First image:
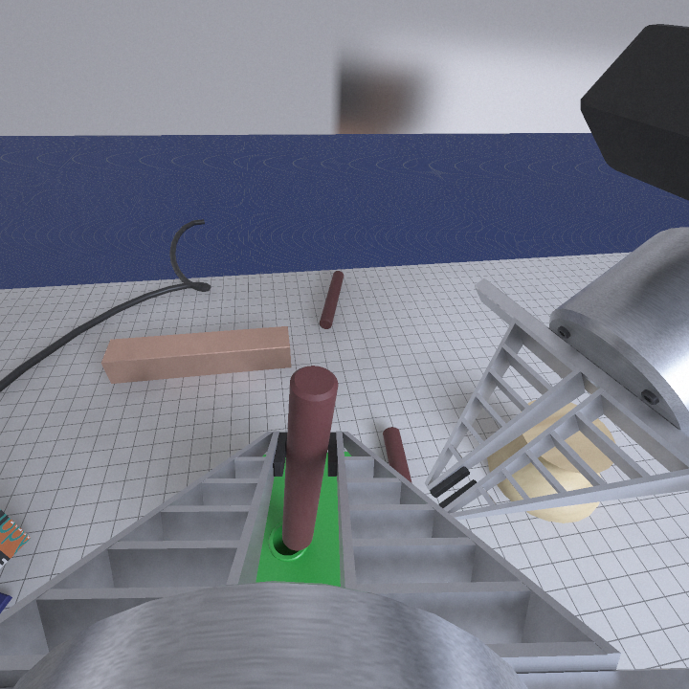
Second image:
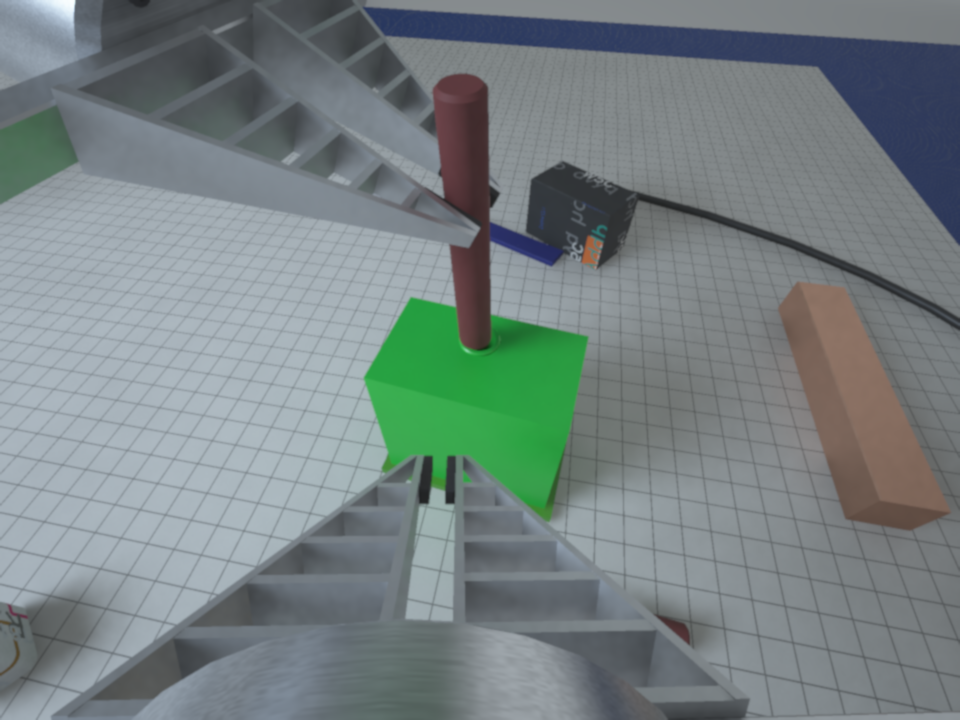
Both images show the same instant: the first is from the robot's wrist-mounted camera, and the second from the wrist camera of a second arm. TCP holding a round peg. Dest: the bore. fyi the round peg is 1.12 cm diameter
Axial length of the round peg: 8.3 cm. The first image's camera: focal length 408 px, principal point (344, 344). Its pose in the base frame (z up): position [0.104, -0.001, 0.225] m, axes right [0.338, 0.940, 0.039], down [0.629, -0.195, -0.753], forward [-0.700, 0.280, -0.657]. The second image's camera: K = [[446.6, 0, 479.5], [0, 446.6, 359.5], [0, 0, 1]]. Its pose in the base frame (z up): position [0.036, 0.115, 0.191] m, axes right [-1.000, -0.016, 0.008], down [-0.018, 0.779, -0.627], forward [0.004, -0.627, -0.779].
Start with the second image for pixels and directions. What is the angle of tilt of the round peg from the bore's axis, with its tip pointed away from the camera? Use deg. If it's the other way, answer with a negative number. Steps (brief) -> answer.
If it were straight, the round peg would be seen about 42° from end-on
It's seen about 37° from end-on
Its tail end leans 42 - 37 = 5° closer to the camera, so its tip points farther from the camera
=> 5
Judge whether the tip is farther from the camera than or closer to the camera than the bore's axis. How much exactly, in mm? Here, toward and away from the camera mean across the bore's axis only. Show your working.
The second image: tip at (475, 338), bore at (479, 338)
The first image: tip at (297, 535), bore at (288, 539)
Let g be the gap along the axis, d the offset away from the second image's camera, and s the offset to the right in the second image
s ≈ -1.5 mm
In the second image it looks 0.2 mm out along the axis: 0.66 g + 0.75 d + 0.01 s = 0.2
In the first image it looks 3.3 mm across the axis (right is positive): -0.99 d - 0.14 s = 3.3
Solving: g = 3.9 mm, d = -3.1 mm
=> 3.1 mm closer
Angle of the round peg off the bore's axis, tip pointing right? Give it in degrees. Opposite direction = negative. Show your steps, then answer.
Tip at (475, 338)
50 mm back along its center line: (468, 220)
If it were straight, that would be at (475, 211)
The difference has a component of 7.0 px left
At about 3.84 px/mm, that's 7.0 / 3.84 = 1.8 mm
Its tail end leans asin(1.8 / 50) = 2° that way, so its tip points right
=> 2
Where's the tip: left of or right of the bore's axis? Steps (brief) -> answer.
Tip at (475, 338), bore at (479, 338)
Gap along the axis ≈ 3.7 mm
Pushed straight in, it lands at (475, 344)
Its miss has a component of 4.2 px left
Scale that way ≈ 2.79 px/mm
Offset = 4.2 / 2.79 = 1.5 mm
=> Left
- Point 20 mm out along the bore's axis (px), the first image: (285, 513)
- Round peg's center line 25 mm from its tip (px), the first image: (301, 502)
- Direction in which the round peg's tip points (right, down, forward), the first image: [-0.12, 0.74, 0.66]
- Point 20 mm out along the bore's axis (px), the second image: (480, 297)
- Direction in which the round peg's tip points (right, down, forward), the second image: [0.03, 0.57, 0.82]
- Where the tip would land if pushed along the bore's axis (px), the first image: (297, 540)
